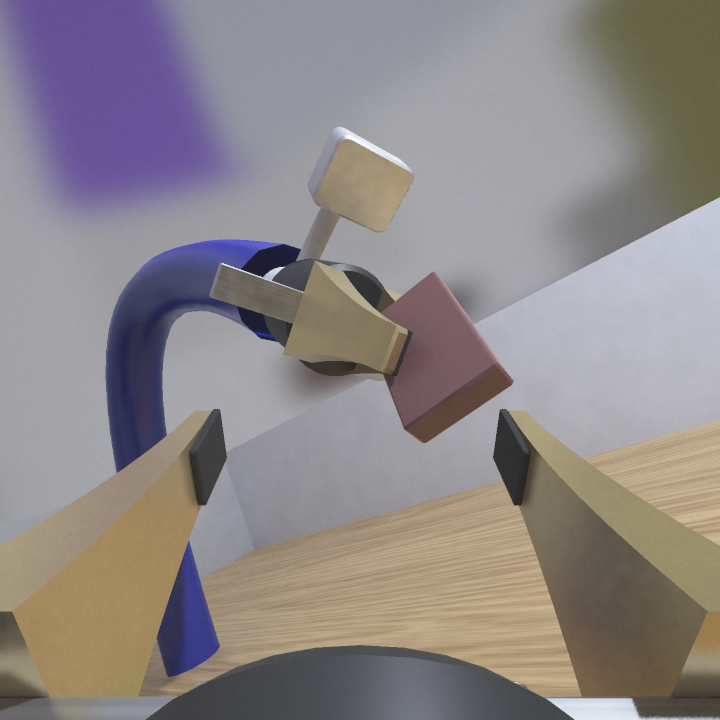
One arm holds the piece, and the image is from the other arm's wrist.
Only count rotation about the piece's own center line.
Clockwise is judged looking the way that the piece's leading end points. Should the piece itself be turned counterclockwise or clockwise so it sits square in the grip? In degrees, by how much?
clockwise, 22 degrees
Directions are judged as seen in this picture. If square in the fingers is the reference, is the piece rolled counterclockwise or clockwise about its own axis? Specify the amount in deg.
clockwise, 22 degrees
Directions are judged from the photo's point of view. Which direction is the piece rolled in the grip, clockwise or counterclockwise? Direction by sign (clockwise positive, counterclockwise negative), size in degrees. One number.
+22
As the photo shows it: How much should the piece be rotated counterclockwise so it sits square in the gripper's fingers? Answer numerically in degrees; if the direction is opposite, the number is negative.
+22
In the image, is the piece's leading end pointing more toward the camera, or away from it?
toward
